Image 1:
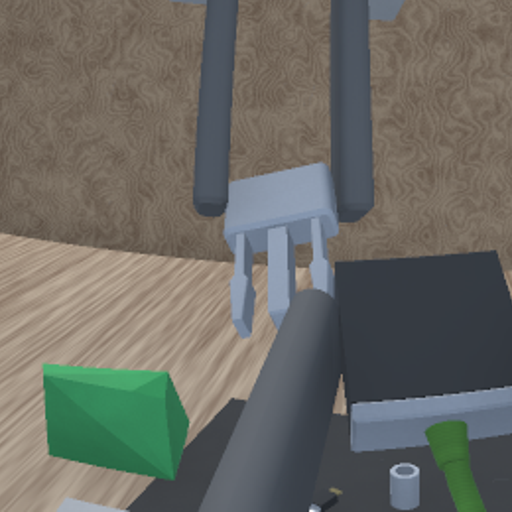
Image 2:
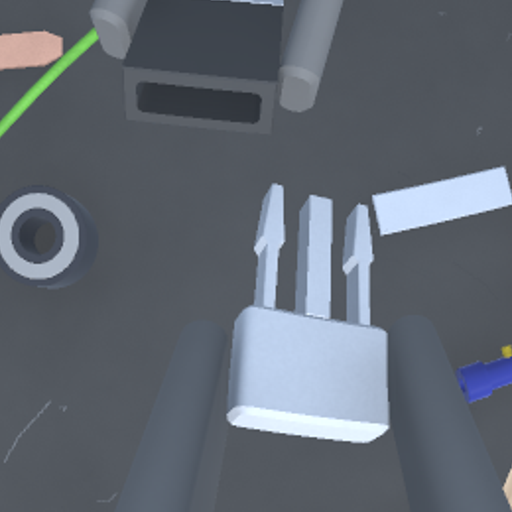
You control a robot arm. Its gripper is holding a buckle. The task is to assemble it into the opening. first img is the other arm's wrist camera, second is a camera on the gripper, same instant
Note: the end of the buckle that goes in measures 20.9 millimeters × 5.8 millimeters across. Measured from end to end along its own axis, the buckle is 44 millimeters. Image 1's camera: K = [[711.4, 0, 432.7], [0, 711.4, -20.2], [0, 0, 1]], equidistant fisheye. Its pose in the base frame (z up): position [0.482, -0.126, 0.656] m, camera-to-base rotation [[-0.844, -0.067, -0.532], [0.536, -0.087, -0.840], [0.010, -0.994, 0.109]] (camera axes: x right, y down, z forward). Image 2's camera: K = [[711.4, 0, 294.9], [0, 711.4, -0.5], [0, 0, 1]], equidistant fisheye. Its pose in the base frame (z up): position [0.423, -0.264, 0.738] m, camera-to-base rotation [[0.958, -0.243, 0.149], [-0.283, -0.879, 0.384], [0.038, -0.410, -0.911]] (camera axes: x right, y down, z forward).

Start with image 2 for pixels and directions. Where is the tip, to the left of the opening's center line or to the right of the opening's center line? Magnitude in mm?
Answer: Right, 23 mm

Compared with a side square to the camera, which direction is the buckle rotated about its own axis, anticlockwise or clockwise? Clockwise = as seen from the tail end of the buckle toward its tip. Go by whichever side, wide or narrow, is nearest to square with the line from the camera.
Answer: Clockwise

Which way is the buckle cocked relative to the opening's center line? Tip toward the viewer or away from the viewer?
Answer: Toward

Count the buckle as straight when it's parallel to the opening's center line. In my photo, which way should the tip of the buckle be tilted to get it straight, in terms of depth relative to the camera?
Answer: Away from the camera

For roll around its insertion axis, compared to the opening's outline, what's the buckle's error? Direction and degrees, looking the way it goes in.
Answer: Clockwise 14°

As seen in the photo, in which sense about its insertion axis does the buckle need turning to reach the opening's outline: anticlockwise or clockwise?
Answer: anticlockwise

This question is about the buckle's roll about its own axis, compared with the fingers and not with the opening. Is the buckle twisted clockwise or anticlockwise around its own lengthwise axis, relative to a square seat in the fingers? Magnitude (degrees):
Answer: Clockwise, 21°

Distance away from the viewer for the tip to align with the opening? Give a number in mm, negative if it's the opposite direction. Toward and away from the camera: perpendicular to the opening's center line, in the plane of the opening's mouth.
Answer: -18

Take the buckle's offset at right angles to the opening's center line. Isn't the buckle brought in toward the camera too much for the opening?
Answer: No

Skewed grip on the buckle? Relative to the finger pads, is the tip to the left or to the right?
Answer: Right
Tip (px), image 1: [283, 321]
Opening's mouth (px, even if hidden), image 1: [413, 276]
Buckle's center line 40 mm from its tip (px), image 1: [280, 194]
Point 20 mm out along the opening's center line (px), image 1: [397, 193]
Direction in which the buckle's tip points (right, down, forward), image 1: [0.18, 0.36, -0.92]
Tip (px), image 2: [315, 203]
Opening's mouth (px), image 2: [198, 103]
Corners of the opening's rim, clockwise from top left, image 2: [135, 80], [262, 93], [259, 124], [137, 111]
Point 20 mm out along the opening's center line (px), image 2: [181, 183]
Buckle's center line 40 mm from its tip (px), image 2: [308, 406]
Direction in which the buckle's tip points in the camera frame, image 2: [0.04, -0.62, 0.78]
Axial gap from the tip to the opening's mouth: 4 mm
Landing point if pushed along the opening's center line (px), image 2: [315, 188]
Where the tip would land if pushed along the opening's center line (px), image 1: [284, 338]
